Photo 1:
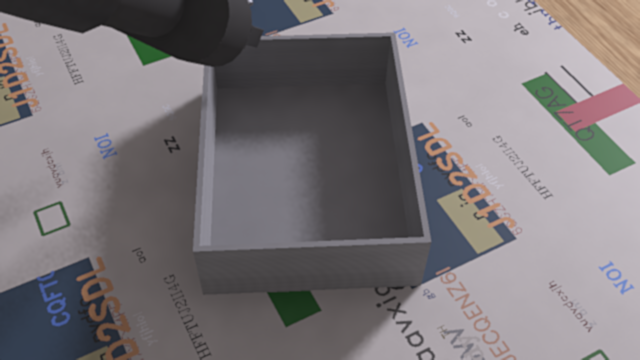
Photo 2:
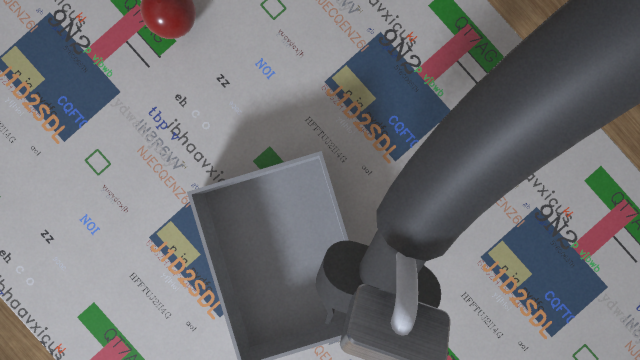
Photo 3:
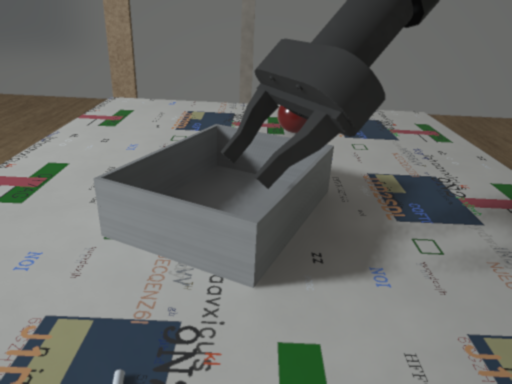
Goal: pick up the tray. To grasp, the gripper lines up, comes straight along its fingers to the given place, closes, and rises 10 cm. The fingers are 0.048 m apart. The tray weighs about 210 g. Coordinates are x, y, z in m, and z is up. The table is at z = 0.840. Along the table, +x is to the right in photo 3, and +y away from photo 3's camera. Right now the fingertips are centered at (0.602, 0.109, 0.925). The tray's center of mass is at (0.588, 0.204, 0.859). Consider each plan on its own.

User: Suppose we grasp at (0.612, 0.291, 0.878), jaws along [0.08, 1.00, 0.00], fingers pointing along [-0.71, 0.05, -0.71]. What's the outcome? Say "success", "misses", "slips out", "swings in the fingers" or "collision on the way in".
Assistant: success

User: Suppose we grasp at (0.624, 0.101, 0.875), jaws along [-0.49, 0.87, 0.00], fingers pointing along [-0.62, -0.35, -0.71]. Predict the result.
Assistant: A finger hits the tray on the way in.

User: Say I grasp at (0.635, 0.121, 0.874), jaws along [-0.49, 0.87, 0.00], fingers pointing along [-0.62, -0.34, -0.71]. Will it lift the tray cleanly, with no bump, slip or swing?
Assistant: No.

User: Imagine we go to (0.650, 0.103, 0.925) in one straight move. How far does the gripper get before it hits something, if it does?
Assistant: All the way

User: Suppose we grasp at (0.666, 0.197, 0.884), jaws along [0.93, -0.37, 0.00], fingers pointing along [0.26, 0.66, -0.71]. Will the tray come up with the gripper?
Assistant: Yes

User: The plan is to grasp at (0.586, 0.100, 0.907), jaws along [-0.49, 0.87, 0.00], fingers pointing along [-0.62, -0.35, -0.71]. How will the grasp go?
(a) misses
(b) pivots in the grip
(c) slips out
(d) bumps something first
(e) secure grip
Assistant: a
